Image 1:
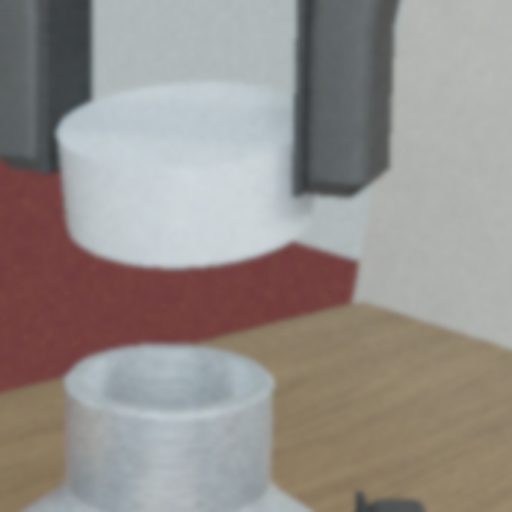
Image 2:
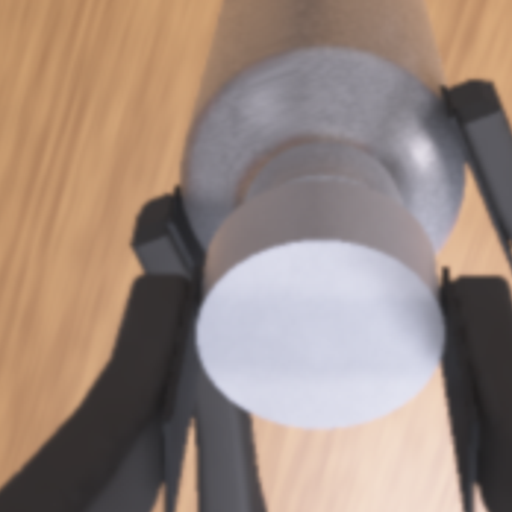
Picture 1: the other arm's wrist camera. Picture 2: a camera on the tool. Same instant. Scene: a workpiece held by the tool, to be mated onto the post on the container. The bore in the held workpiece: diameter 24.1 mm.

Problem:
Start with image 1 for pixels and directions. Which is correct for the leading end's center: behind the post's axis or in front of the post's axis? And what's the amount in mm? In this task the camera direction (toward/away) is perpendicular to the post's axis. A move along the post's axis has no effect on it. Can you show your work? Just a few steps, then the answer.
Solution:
Image 1: leading end at [191, 214], post at [169, 376]
Image 2: leading end at [321, 272], post at [322, 253]
Let g be the gap along the axis, d the offset away from image 1's camera, and s the offset to the right in image 1
s ≈ 2.4 mm
In image 1 it looks 18.6 mm out along the axis: 0.94 g + 0.33 d = 18.6
In image 2 it looks 2.2 mm out along the axis: 0.47 g - 0.82 d - 0.33 s = 2.2
Solving: g = 17.5 mm, d = 6.4 mm
So: 6.4 mm behind
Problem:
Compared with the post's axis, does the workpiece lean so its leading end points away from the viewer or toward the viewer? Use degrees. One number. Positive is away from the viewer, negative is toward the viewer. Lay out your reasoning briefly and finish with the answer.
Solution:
If it were straight, the workpiece would be seen about 78° from end-on
It's seen about 67° from end-on
Its back end leans 78 - 67 = 11° toward the viewer, so its leading end points away from the viewer
So: 11
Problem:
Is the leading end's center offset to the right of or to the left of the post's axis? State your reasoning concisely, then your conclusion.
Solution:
Leading end at [191, 214], post at [169, 376]
Gap along the axis ≈ 17.5 mm
Pushed straight on, it lands at [190, 358]
Its miss has a component of 20.5 px to the right
Scale that way ≈ 8.66 px/mm
Offset = 20.5 / 8.66 = 2.4 mm
So: Right
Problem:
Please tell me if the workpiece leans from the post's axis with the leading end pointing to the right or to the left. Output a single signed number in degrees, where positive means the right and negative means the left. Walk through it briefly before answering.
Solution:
Leading end at [191, 214]
10 mm back along its center line: [186, 133]
If it were straight, that would be at [193, 129]
The difference has a component of 6.8 px to the left
At about 8.8 px/mm, that's 6.8 / 8.8 = 0.8 mm
Its back end leans asin(0.8 / 10) = 5° that way, so its leading end points to the right
So: 5
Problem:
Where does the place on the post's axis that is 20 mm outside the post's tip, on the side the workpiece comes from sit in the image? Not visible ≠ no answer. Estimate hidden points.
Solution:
[171, 204]
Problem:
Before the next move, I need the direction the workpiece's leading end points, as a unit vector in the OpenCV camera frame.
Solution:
[0.07, 0.93, 0.35]
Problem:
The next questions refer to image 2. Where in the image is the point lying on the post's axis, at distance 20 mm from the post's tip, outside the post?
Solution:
[322, 332]
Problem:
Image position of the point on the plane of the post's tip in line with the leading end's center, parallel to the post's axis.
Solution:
[322, 209]
